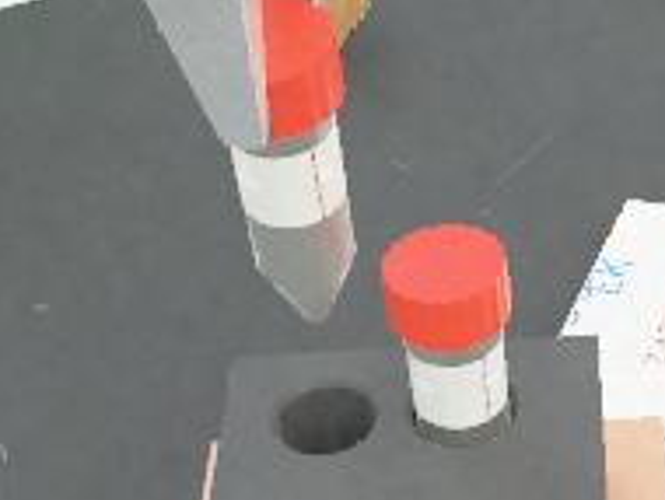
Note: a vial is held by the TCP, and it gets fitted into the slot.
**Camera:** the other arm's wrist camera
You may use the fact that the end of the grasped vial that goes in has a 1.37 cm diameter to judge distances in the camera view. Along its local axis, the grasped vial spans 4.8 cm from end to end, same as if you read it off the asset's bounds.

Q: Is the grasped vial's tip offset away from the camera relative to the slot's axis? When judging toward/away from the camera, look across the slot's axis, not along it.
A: yes
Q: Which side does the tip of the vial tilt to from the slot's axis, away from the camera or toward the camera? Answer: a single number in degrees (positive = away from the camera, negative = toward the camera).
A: 7.0
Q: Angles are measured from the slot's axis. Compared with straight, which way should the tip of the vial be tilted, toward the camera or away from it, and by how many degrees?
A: Toward the camera, 7.0°
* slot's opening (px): (325, 415)
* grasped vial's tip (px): (317, 314)
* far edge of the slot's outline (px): (318, 383)
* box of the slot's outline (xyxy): [276, 381, 374, 450]
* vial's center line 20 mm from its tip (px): (297, 209)
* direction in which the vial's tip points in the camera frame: [0.07, 0.58, 0.81]
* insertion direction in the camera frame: [0.11, 0.67, 0.74]
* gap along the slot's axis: 16.0 mm
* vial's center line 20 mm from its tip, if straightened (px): (293, 198)
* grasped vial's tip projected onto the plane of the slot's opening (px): (334, 397)
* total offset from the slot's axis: 4.1 mm
